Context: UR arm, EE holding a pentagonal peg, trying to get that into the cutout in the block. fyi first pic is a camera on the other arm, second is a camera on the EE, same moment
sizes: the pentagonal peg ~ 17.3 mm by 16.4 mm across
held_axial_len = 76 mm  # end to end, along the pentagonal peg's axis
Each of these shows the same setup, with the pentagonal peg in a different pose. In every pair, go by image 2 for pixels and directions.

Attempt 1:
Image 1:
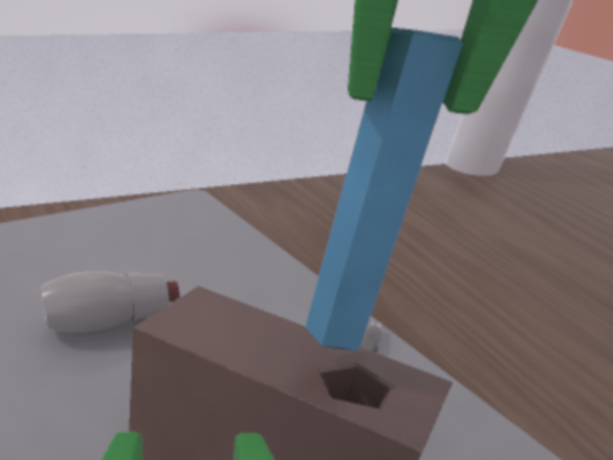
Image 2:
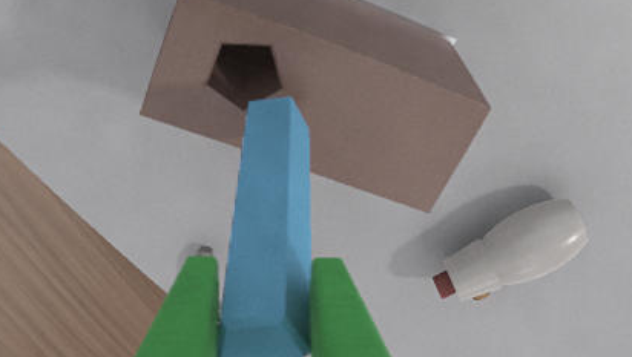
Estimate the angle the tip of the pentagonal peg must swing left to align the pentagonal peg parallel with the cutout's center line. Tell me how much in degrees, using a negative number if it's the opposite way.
1

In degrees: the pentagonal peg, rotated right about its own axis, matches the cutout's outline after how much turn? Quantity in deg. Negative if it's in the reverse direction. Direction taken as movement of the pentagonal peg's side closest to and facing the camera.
12

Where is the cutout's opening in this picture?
(244, 76)

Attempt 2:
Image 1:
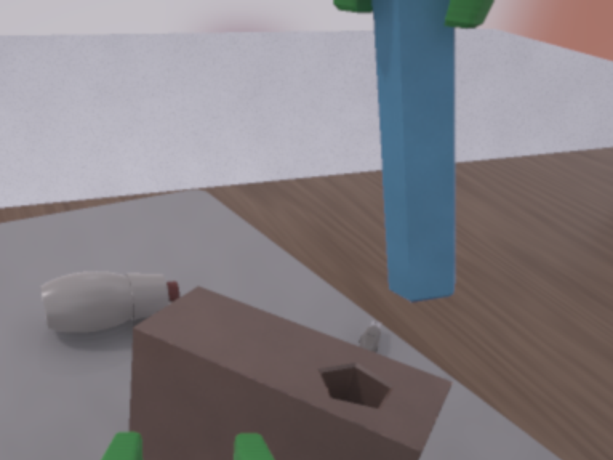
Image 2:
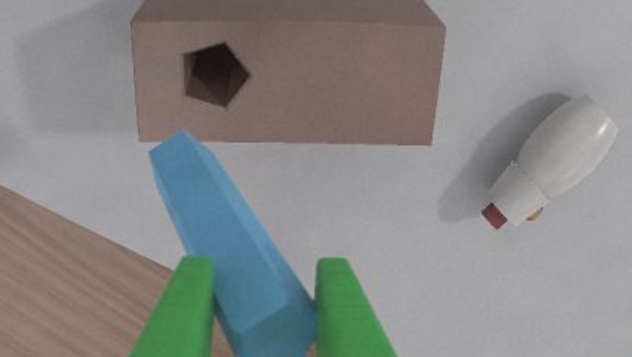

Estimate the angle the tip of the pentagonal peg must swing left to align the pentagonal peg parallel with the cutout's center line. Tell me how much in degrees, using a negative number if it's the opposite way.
-18

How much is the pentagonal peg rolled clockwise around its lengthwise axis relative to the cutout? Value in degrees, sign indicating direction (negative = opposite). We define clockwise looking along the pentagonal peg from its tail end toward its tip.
-9

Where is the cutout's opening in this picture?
(213, 76)

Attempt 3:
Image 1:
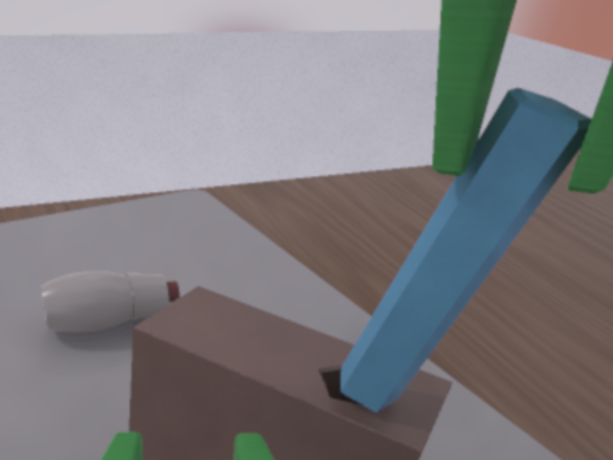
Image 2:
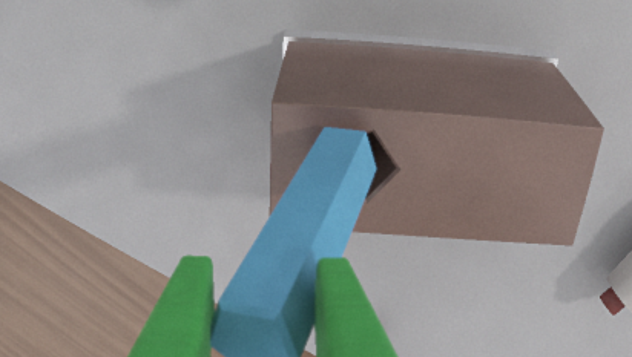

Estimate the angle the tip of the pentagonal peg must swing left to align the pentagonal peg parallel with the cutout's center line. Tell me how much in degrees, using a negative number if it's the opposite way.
12

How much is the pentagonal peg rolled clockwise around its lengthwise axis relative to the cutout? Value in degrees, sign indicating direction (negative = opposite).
16

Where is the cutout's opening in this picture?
(357, 166)
